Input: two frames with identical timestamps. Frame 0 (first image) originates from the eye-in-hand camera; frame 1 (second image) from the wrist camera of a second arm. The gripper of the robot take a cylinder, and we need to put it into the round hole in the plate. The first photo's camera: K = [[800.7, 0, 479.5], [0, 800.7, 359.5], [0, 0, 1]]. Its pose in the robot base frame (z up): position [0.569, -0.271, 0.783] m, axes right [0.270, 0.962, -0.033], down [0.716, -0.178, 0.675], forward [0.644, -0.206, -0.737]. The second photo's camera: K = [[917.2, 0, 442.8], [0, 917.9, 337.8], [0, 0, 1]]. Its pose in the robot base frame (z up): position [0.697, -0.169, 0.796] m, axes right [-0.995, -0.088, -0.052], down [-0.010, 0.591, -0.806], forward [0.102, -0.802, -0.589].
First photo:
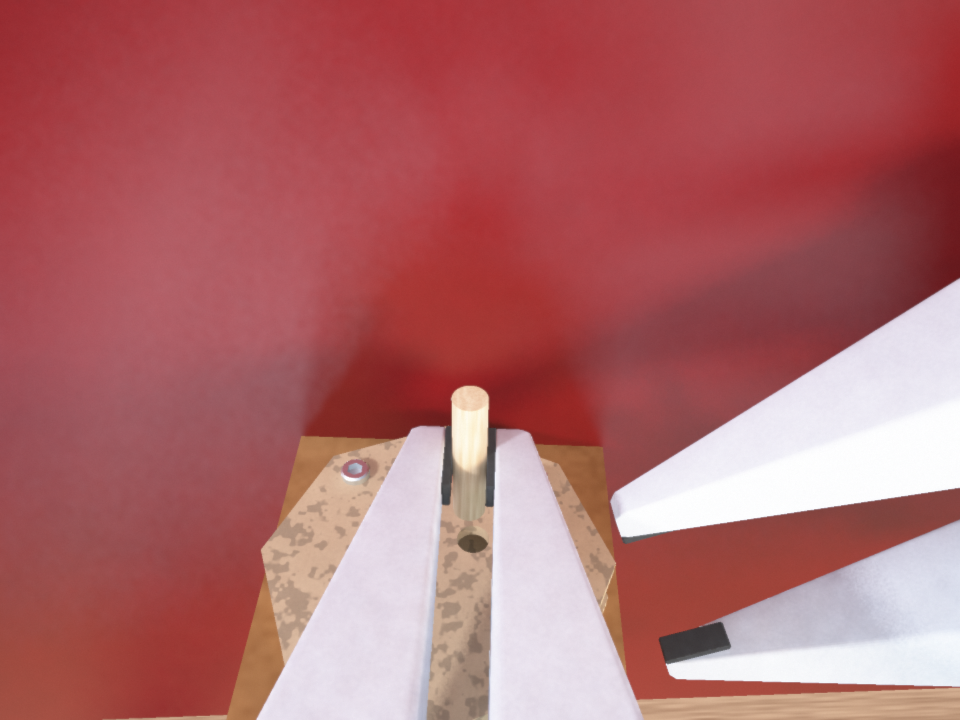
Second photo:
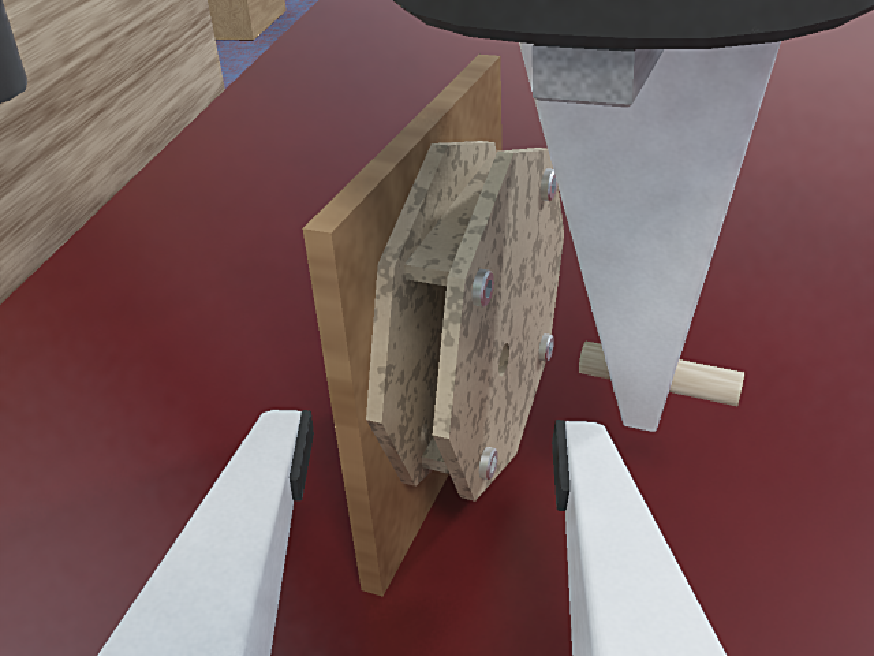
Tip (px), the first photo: x=469, y=507
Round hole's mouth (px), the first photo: x=473, y=539
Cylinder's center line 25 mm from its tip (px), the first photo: x=469, y=416
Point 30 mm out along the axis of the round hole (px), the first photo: x=474, y=444
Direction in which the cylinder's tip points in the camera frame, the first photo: [-0.01, 0.75, 0.66]
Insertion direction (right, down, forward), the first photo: [-0.02, 0.74, 0.68]
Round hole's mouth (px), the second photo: x=504, y=359
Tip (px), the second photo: x=583, y=357
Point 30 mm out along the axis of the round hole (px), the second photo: x=655, y=389
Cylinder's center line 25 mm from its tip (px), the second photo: x=716, y=384
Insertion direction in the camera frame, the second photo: [-0.93, -0.18, 0.33]
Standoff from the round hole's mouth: 16 mm
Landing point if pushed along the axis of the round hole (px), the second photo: x=505, y=342
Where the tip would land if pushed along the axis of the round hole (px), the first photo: x=468, y=554
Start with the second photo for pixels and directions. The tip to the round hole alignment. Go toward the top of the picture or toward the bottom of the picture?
Down
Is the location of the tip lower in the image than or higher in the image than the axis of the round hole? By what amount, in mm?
Higher, 3 mm
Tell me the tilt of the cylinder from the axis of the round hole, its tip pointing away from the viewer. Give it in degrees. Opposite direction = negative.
-1
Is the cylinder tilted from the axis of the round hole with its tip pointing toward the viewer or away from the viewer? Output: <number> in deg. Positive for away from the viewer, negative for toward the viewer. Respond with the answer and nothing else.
-1
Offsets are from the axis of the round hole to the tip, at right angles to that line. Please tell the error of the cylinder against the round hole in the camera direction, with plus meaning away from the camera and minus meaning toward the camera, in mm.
-2 mm
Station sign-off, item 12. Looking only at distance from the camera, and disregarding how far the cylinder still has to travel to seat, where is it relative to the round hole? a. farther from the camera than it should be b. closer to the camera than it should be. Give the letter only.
b
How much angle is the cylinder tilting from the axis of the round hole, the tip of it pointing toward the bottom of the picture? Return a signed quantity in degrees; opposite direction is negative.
-1
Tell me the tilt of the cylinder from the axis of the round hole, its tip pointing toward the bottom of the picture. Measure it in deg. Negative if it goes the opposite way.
-1
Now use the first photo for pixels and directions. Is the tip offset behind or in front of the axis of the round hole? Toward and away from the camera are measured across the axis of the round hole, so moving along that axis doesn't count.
In front
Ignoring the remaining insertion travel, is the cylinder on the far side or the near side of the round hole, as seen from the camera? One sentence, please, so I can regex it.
It is on the near side.
